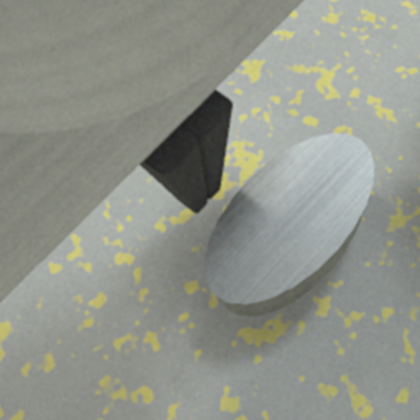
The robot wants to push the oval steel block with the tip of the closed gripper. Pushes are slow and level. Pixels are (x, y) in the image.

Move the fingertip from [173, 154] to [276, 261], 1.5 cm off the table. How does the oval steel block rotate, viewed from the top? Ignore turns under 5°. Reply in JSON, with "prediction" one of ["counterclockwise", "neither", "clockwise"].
{"prediction": "counterclockwise"}
